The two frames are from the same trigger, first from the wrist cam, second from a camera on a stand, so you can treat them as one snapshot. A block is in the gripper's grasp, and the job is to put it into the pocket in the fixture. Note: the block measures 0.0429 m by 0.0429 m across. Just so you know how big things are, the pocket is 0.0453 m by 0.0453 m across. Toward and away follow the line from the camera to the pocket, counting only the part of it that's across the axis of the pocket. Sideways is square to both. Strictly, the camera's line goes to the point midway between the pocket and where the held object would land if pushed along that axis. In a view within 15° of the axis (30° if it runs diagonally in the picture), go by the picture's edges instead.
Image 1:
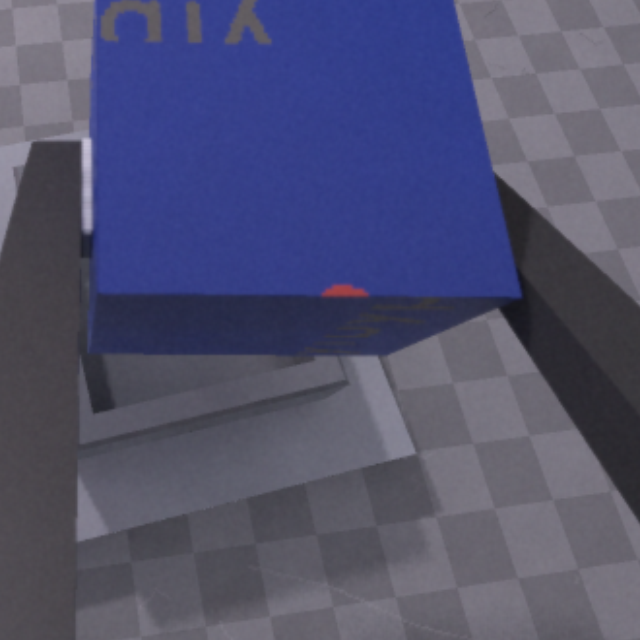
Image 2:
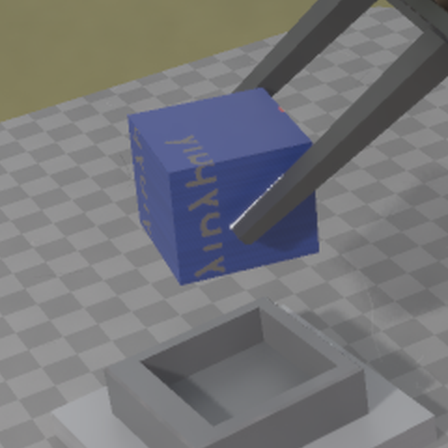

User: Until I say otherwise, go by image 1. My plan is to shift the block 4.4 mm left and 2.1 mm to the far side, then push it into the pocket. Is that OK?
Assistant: No. Tilt the block's back end 3 degrees to the far side, pivoting on its bottom. Turn it 13 degrees counterclockwise, as seen from its back end. Then make that move, and slide it straight in.
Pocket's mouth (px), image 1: [174, 277]
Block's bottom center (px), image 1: [227, 213]
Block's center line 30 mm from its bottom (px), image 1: [275, 130]
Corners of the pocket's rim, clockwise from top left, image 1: [46, 201], [244, 160], [315, 360], [93, 414]
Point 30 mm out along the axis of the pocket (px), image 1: [194, 223]
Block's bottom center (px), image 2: [227, 237]
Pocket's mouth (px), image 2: [237, 363]
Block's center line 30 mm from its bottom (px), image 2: [219, 147]
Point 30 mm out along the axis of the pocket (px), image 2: [225, 282]
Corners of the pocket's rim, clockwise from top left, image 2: [139, 361], [259, 306], [338, 366], [213, 426]
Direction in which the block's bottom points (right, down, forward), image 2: [0.05, 0.89, 0.46]
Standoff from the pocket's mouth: 43.5 mm
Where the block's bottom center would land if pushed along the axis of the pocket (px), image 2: [245, 355]
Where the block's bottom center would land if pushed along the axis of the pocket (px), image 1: [190, 294]
